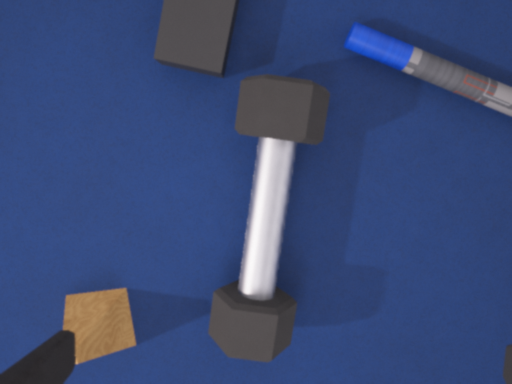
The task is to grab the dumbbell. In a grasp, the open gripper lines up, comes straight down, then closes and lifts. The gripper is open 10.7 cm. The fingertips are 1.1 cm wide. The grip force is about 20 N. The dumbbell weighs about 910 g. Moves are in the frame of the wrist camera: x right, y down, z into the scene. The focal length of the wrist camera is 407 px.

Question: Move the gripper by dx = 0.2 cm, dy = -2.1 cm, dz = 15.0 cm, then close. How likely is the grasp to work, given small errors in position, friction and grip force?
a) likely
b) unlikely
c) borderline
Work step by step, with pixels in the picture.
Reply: Open fingertips: (186, 221) and (358, 226)
Their height above the table: 3.1 cm
Way in: clear.
The fingers overlap it by 0.5 cm from their tips.
They meet a corner or a slope.
That's too steep for friction to hold.
Answer: b
